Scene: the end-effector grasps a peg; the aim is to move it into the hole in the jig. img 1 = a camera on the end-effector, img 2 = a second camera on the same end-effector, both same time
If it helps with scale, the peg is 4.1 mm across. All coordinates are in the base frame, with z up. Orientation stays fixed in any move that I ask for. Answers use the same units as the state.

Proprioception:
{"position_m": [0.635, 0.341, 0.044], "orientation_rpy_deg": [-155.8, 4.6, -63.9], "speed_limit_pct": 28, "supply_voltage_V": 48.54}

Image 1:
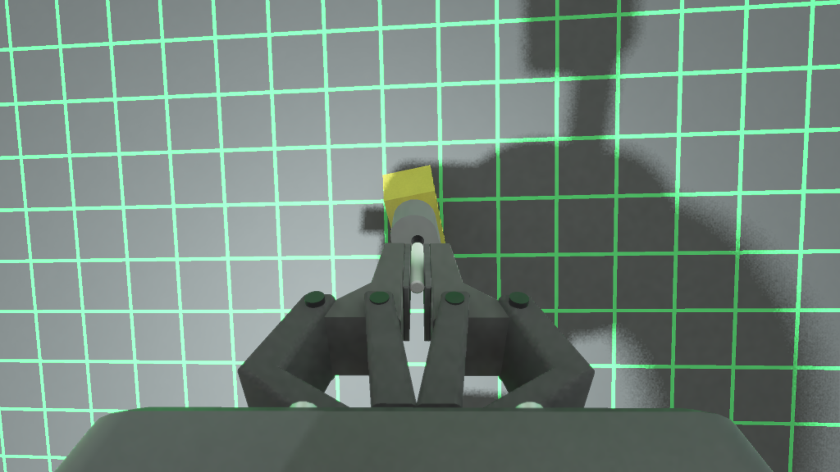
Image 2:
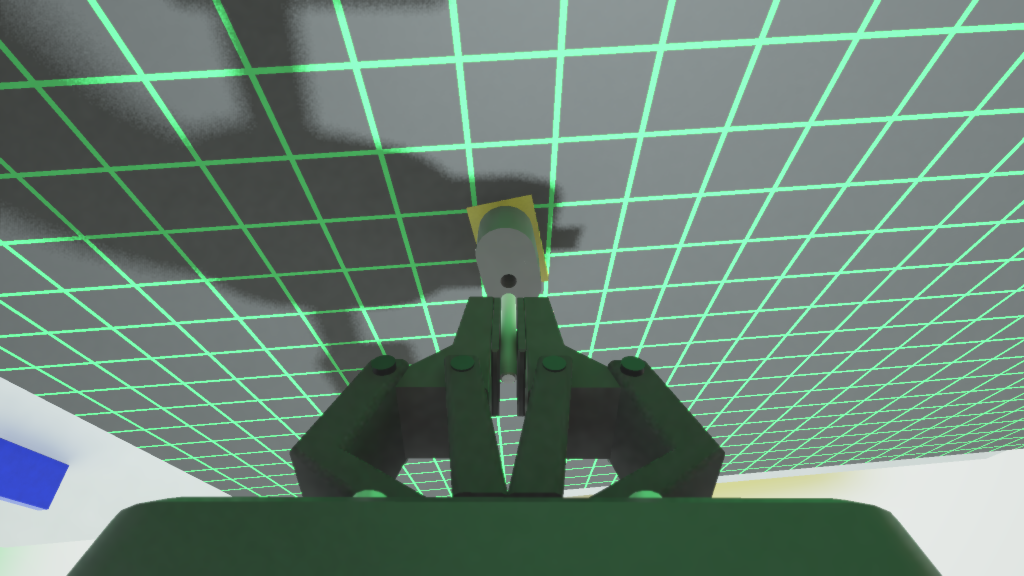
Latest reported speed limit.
28%

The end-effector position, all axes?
[0.635, 0.341, 0.044]

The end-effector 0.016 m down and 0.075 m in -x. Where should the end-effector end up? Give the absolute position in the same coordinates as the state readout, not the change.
[0.560, 0.341, 0.028]
